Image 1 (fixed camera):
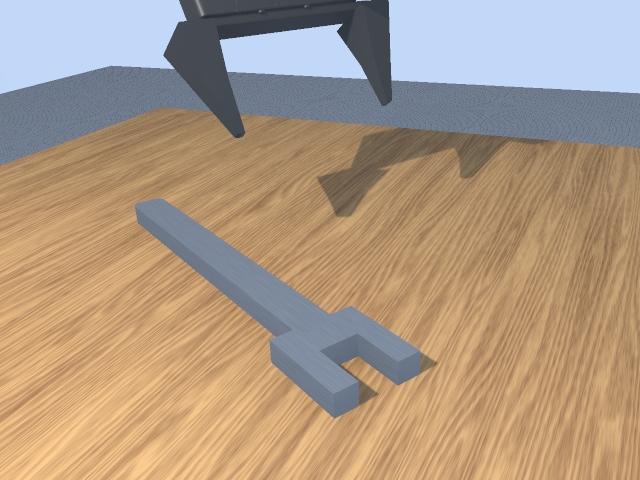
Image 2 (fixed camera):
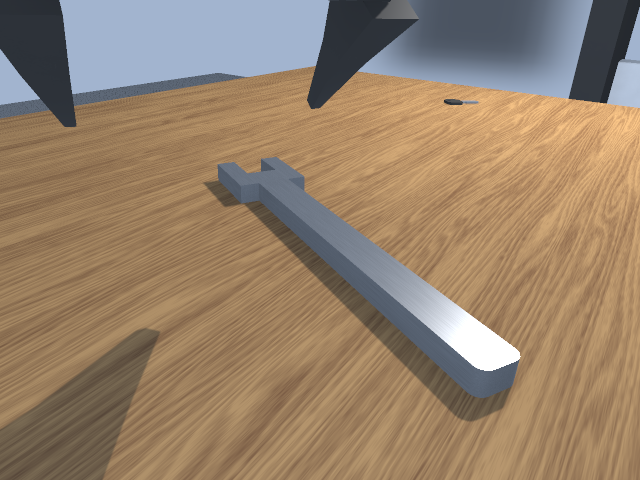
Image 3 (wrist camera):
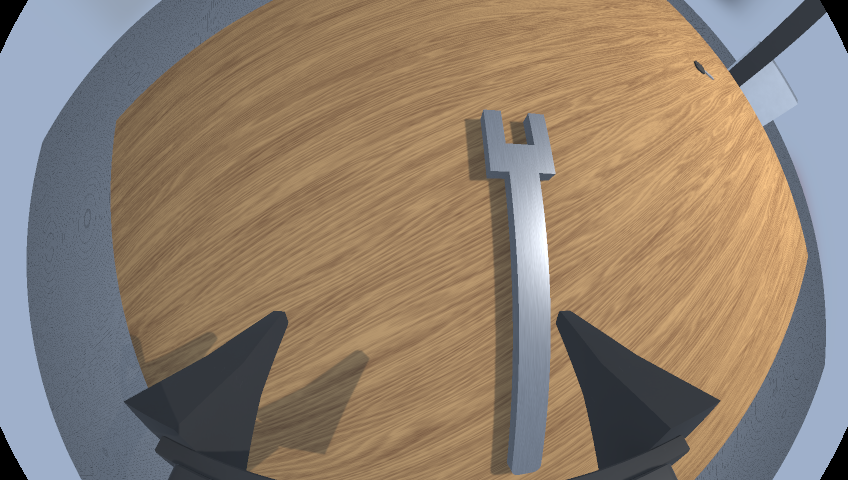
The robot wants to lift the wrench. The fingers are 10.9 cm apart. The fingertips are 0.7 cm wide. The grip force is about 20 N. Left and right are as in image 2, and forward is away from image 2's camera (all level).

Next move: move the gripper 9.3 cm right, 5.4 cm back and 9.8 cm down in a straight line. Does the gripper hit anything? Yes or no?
Yes
